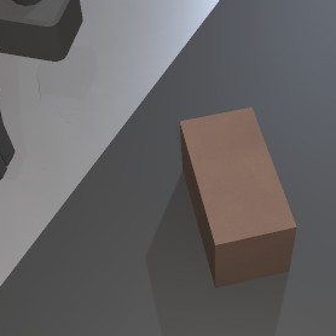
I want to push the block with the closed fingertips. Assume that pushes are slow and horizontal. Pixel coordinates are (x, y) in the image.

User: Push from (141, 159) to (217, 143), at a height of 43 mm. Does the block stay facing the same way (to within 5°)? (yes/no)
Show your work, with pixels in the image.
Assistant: In the image, it goes mostly right.
The center of mass is at (234, 195). Projected to the push's height, it's at (234, 177).
The push's line passes above the center of mass.
Pushing right, above the center of mass, turns it clockwise.
Answer: no
